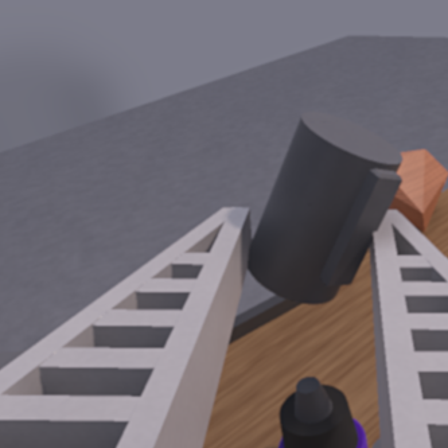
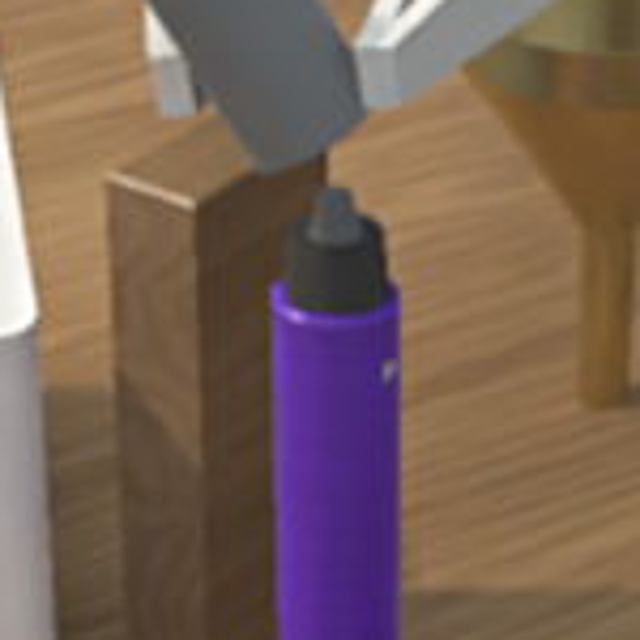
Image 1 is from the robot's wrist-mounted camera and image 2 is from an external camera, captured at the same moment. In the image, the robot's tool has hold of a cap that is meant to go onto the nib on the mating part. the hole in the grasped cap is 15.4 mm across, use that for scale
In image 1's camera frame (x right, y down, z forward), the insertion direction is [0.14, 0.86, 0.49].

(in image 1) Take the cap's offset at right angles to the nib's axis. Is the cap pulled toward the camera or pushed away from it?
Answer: pushed
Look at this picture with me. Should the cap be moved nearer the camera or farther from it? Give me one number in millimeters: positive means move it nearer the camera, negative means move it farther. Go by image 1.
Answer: +13.3 mm
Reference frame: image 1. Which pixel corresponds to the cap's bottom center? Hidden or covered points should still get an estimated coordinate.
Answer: x=292, y=274
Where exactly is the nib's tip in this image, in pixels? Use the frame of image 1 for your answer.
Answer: x=307, y=384
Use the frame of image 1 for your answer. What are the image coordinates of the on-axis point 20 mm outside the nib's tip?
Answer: x=286, y=293
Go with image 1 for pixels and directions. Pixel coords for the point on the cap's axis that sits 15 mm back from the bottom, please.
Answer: x=321, y=207
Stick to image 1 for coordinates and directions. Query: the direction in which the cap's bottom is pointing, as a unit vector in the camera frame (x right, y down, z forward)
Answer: [-0.39, 0.82, 0.41]
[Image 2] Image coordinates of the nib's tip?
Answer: x=336, y=192
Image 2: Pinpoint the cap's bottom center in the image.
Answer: x=317, y=131
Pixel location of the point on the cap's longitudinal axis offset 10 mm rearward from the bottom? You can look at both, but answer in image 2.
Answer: x=275, y=67
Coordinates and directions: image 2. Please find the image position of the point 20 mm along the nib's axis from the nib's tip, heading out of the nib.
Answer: x=334, y=54
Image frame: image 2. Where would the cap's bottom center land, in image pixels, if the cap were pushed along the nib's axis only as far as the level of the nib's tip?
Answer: x=318, y=238
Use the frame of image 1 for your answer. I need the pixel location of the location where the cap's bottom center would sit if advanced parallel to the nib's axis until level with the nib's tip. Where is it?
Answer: x=306, y=338
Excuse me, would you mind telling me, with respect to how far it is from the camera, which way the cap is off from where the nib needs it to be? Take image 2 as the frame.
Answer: Too near the camera
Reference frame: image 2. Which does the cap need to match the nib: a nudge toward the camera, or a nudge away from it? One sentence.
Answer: It needs a nudge away from the camera.
